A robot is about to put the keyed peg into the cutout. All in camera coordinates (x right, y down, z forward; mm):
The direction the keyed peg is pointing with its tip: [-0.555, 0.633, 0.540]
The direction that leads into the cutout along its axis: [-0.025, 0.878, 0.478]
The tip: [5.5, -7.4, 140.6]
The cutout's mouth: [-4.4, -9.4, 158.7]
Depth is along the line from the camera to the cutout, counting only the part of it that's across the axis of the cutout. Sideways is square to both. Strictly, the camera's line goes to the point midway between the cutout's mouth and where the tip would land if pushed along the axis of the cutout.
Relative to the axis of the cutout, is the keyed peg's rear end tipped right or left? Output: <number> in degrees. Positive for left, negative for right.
-32
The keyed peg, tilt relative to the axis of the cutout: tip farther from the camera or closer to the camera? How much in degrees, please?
11 degrees farther
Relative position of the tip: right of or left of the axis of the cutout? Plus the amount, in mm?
9.9 mm right
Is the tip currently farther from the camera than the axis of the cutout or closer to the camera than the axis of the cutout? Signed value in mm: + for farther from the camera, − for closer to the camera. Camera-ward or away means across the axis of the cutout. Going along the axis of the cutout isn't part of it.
-16.8
